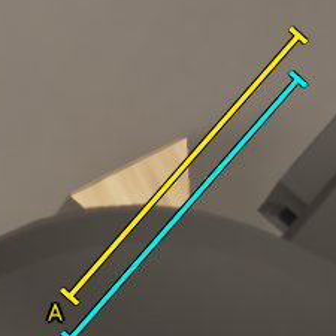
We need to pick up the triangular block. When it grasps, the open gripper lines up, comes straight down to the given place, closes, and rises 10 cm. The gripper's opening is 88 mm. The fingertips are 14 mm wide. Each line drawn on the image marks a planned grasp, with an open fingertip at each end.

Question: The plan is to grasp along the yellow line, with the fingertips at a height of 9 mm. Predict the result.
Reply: It's held firmly, and lifts cleanly.
